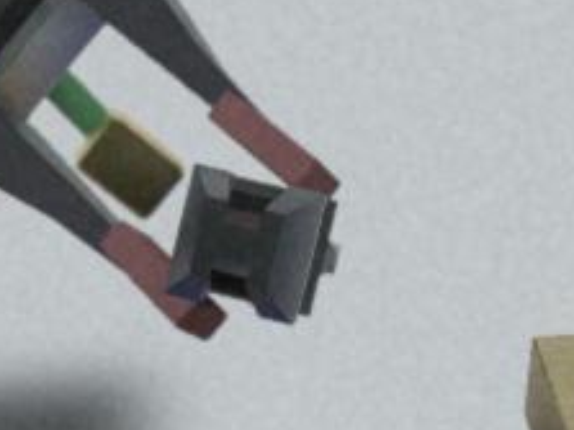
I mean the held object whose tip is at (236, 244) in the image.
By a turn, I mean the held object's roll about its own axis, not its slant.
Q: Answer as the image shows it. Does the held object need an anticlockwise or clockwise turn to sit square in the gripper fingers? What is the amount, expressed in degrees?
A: 26.7° clockwise

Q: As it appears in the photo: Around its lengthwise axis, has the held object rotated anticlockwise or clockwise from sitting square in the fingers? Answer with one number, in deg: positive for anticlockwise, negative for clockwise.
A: 26.7

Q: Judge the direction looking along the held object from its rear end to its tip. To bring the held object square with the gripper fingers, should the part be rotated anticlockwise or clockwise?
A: anticlockwise

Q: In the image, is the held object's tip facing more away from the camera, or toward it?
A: toward
